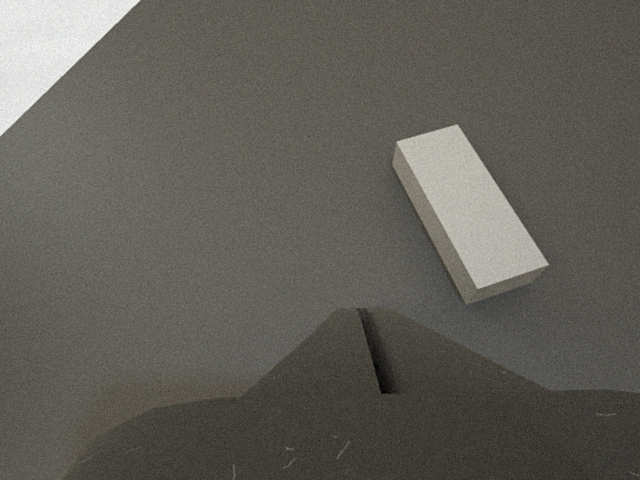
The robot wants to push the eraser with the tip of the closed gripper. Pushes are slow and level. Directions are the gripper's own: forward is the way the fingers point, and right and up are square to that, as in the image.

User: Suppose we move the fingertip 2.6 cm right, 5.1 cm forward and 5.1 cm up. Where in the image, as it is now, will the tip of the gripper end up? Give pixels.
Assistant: (419, 136)

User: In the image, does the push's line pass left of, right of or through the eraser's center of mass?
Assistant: Left of it

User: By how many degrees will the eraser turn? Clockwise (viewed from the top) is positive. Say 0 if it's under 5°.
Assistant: 18
